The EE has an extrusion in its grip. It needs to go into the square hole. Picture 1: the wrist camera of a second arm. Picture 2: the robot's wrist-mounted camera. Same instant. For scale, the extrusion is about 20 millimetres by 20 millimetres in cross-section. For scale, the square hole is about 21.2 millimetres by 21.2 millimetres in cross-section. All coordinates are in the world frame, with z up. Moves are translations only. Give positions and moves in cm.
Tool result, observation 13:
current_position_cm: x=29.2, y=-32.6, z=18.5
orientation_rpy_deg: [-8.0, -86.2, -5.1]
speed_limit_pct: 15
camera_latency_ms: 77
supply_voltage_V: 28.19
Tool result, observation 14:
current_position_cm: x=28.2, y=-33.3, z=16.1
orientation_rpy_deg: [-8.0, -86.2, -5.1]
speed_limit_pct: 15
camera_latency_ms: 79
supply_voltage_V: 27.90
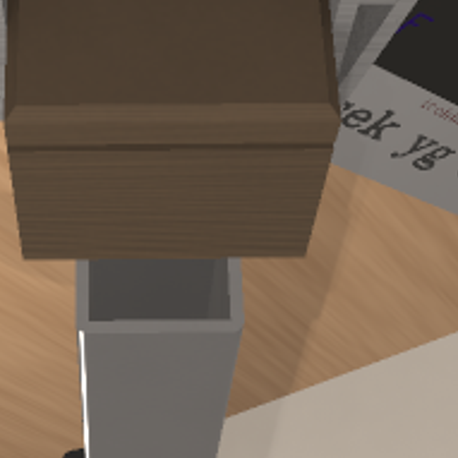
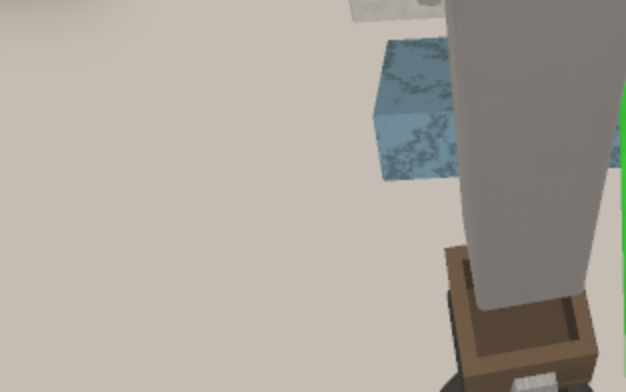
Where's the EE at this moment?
x=28.2, y=-33.3, z=16.1
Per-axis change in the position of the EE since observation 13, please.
x=-1.0, y=-0.7, z=-2.4
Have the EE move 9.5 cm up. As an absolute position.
x=28.2, y=-33.3, z=25.6
